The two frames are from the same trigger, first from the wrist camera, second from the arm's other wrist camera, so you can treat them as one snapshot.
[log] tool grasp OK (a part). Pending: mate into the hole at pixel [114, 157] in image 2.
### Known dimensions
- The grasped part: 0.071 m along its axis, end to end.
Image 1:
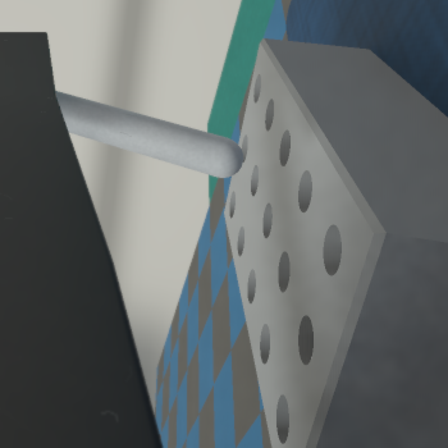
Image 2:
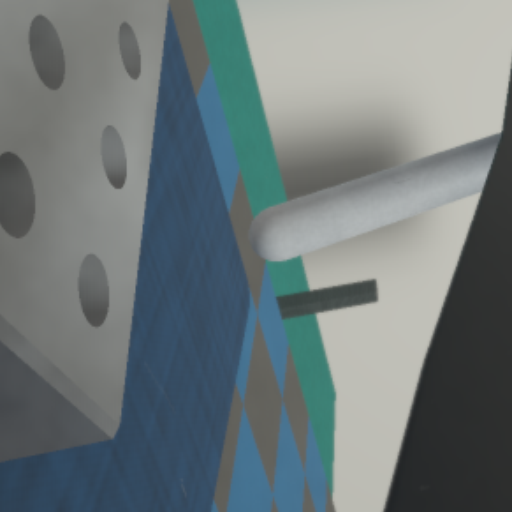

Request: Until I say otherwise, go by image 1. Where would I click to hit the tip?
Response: [242, 163]

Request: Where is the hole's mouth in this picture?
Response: [305, 191]

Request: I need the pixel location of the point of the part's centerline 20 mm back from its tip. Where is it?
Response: [143, 134]

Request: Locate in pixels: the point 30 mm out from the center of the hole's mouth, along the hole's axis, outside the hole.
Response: [162, 169]

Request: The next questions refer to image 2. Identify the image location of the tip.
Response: [250, 242]

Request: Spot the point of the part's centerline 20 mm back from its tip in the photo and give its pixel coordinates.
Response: [383, 198]

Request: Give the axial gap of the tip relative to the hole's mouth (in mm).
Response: 16

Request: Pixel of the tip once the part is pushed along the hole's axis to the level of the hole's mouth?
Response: [132, 262]

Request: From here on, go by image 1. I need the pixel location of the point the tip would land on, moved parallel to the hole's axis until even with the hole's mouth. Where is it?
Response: [330, 176]

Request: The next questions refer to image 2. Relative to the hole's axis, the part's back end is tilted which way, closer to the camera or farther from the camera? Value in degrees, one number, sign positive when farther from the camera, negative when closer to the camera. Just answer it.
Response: 10.5

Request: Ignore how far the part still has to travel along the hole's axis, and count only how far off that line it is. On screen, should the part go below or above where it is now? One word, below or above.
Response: above

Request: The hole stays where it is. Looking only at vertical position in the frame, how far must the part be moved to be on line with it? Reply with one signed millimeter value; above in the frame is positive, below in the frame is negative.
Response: +15 mm

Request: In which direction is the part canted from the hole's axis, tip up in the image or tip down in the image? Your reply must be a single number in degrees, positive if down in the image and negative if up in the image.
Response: 9.1

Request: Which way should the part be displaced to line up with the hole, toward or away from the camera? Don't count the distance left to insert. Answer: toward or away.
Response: toward

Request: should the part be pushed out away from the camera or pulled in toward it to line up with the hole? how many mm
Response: pulled in toward the camera, 1 mm
